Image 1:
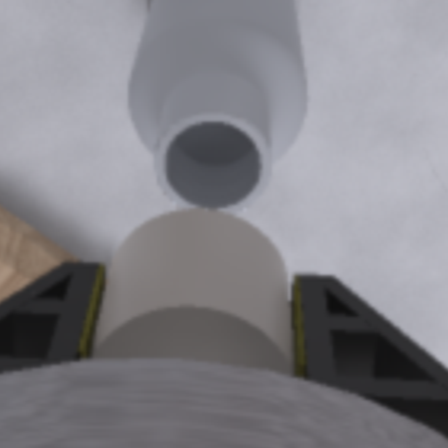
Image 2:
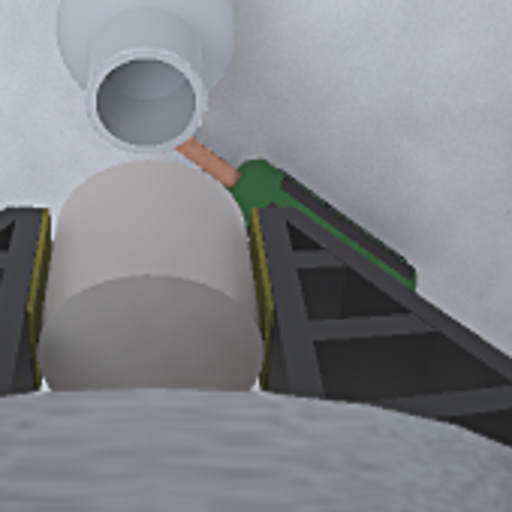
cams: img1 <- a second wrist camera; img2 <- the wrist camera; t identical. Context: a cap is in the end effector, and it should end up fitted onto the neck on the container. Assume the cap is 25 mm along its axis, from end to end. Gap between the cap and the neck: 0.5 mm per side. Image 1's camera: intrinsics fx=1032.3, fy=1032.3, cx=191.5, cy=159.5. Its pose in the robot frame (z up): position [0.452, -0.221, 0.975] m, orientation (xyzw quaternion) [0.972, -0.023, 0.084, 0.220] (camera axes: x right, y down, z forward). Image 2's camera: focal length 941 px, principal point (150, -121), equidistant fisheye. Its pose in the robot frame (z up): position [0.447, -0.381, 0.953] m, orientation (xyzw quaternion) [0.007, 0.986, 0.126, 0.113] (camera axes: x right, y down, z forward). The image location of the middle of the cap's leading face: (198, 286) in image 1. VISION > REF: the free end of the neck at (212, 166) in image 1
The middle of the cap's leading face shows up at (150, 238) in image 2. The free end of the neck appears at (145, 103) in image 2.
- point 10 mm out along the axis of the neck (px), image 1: (211, 191)
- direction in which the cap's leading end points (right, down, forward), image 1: [0.05, -0.43, 0.90]
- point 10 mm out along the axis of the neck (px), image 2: (145, 131)
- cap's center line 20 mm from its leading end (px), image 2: (150, 333)
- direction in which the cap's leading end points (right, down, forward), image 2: [0.00, -0.25, 0.97]
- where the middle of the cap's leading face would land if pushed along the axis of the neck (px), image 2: (150, 103)
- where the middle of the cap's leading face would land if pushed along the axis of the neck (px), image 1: (208, 165)
